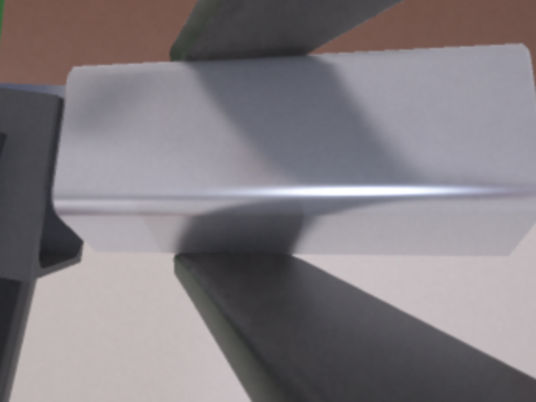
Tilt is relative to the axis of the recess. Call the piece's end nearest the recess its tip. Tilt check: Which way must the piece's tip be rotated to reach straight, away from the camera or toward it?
The tip must be rotated 5° toward the camera.

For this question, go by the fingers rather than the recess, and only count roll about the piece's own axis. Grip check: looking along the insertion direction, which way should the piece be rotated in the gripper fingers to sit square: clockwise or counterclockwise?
Counterclockwise

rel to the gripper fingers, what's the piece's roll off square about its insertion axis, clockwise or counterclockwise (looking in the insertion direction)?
clockwise

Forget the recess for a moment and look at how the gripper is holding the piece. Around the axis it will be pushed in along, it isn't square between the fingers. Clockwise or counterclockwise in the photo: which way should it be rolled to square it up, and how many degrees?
counterclockwise, 24 degrees

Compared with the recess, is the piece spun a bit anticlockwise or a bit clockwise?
clockwise

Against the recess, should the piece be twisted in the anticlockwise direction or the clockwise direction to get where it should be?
anticlockwise

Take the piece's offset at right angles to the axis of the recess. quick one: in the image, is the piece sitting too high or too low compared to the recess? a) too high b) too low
a

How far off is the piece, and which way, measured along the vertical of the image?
5 mm toward the top

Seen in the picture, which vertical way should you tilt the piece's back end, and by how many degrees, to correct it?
Down, 9°

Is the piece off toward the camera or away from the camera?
toward the camera
